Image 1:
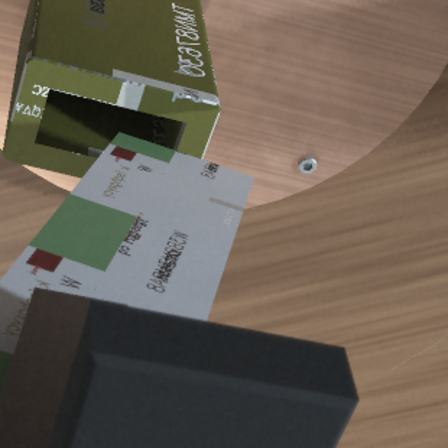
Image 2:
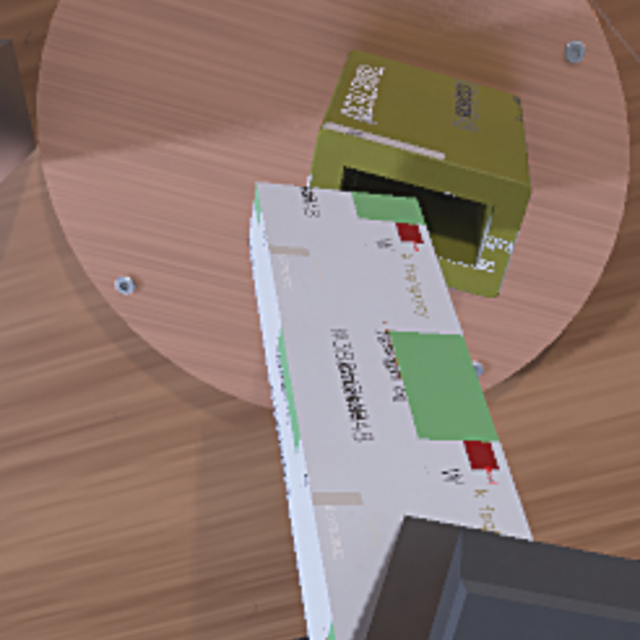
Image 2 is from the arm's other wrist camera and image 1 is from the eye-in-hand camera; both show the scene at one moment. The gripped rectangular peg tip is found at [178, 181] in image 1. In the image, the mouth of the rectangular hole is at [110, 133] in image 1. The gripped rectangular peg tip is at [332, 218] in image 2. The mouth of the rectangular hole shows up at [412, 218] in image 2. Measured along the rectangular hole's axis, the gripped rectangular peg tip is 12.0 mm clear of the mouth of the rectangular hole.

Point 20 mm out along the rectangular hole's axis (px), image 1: [110, 181]
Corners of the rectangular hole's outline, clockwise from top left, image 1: [49, 88], [186, 123], [168, 175], [34, 143]
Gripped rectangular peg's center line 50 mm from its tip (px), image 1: [128, 273]
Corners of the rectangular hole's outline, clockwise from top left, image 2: [344, 165], [495, 206], [476, 267], [330, 229]
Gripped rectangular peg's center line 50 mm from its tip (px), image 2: [377, 399]
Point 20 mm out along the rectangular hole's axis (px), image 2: [407, 259]
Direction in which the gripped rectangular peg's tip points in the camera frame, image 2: [-0.23, -0.71, 0.66]
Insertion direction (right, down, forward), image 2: [-0.01, -0.56, 0.83]
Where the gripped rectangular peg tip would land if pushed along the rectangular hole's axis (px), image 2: [339, 194]
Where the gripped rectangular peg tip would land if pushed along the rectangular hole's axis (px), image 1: [175, 152]
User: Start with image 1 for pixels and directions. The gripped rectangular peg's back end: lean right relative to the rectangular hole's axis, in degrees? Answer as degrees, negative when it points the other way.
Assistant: -12.1
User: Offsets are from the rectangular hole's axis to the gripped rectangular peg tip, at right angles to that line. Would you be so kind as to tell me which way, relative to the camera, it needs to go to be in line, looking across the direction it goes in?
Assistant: Toward the camera
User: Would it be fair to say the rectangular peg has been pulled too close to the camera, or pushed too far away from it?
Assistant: pushed
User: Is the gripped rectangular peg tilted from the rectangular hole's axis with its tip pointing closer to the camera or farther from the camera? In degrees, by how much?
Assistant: Farther, 13.8°
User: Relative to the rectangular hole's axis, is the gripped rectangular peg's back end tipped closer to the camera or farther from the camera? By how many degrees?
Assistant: Closer, 13.8°
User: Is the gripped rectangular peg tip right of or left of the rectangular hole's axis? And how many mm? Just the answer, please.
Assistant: Right, 13.8 mm
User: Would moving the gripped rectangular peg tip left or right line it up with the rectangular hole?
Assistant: Left
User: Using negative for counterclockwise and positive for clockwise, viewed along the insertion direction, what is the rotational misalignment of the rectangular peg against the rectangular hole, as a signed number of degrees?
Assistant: -1.9°
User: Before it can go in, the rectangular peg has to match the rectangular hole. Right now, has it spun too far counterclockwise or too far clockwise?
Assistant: counterclockwise
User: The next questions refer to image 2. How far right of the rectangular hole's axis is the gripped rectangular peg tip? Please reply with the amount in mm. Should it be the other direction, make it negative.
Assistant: -14.9
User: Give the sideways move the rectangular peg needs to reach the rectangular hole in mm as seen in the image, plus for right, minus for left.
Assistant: +14.9 mm
